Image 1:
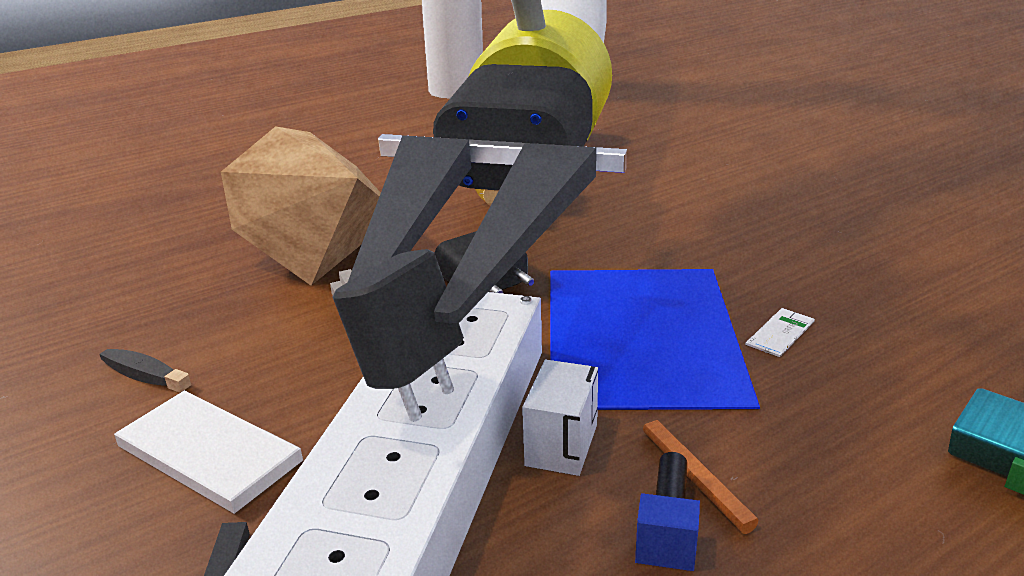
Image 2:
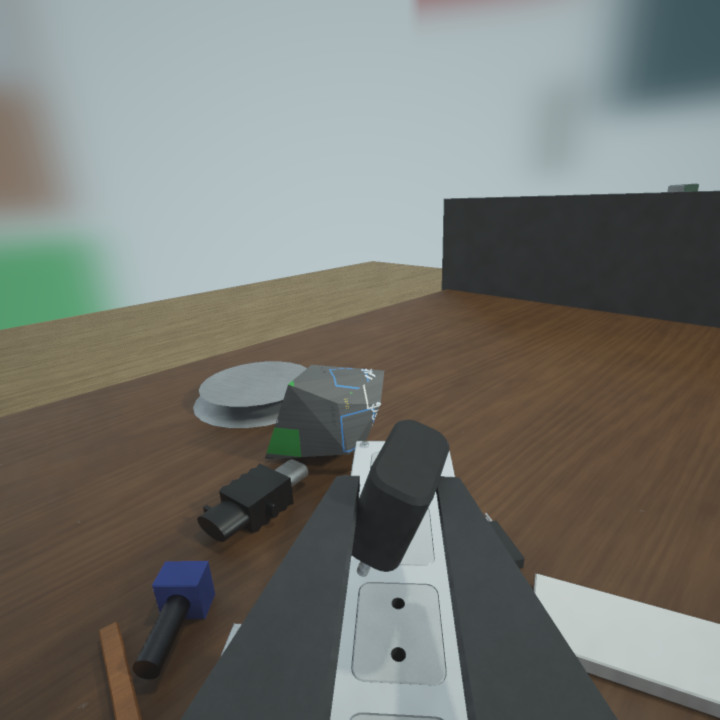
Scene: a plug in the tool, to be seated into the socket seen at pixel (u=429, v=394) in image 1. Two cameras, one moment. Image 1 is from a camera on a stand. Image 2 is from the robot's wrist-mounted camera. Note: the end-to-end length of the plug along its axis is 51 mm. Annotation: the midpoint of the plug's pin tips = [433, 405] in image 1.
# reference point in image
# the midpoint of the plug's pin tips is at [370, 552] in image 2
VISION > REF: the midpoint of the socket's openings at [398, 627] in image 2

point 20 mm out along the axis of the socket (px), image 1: [424, 350]
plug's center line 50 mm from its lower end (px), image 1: [384, 273]
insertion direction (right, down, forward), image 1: [0.03, 0.86, 0.51]
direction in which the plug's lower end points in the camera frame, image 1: [0.29, 0.91, 0.28]
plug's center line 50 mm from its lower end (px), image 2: [412, 457]
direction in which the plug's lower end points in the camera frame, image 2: [-0.26, 0.83, 0.49]
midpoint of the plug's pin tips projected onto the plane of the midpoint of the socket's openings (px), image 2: [371, 576]
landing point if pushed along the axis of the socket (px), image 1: [435, 433]
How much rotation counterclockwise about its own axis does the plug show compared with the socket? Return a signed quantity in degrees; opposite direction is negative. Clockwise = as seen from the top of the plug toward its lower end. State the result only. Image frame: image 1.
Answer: -16
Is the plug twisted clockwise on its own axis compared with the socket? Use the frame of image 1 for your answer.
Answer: yes
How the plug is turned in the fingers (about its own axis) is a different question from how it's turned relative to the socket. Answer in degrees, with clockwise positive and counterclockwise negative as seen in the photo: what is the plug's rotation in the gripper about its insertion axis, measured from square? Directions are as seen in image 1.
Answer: +18°
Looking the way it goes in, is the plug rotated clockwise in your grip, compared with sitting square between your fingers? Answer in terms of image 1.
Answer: Yes
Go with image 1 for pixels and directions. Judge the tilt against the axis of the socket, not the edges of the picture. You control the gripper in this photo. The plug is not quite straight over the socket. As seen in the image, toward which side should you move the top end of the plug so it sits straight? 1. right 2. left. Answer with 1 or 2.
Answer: 1
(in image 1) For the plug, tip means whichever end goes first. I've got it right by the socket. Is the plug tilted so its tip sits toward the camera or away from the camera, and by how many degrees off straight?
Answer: Tip toward the camera, 15°
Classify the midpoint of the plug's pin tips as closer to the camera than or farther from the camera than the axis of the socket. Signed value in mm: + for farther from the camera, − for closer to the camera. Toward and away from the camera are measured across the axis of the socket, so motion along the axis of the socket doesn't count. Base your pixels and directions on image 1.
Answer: -23.3
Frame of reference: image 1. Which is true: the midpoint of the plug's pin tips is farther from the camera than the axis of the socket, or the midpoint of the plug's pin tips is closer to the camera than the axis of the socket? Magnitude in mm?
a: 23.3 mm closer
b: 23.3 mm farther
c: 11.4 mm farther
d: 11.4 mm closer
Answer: a
